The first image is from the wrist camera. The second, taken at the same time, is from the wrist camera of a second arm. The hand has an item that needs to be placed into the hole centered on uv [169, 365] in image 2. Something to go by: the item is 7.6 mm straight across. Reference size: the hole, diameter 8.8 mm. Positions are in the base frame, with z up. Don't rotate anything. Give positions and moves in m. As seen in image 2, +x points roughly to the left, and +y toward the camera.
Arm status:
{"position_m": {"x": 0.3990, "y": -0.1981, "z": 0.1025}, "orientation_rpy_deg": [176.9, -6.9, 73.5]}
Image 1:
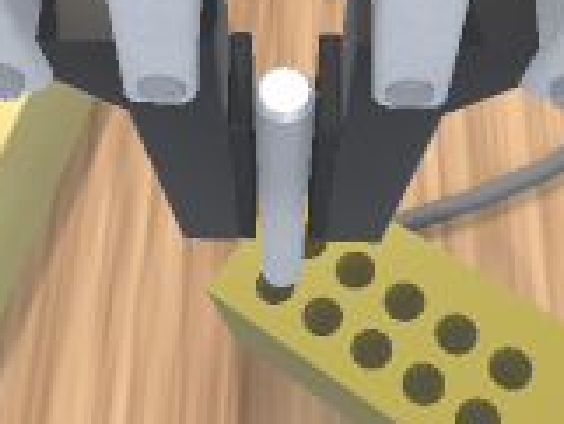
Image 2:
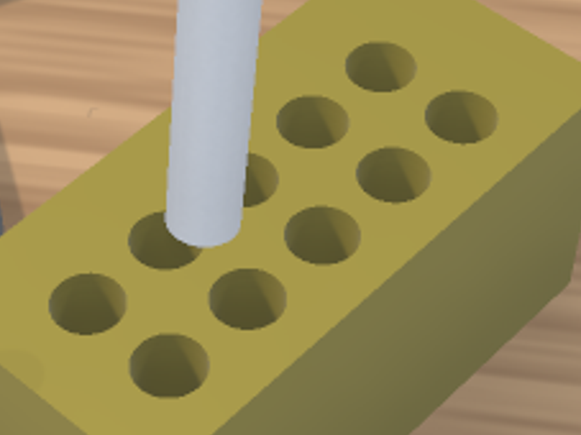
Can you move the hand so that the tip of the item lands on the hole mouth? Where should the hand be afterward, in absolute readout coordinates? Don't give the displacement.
{"x": 0.4033, "y": -0.1956, "z": 0.0831}
